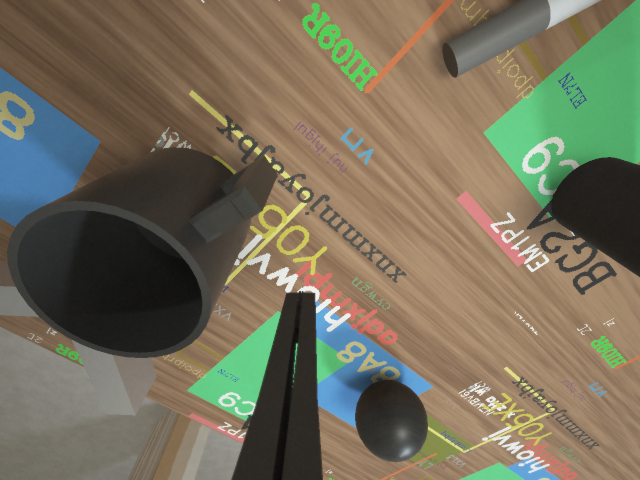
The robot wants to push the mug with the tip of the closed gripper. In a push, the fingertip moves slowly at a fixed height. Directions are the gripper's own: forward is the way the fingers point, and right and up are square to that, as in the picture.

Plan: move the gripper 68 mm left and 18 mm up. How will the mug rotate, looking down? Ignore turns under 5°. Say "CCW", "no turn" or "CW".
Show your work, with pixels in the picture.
The push goes from [301, 298] to [142, 265].
In the picture, it goes mostly left.
The center of mass is at [173, 230]. Projected to the push's height, it's at [140, 266].
The push's line passes through the center of mass.
Pushing left, through the center of mass, slides it with almost no turn.
Answer: no turn
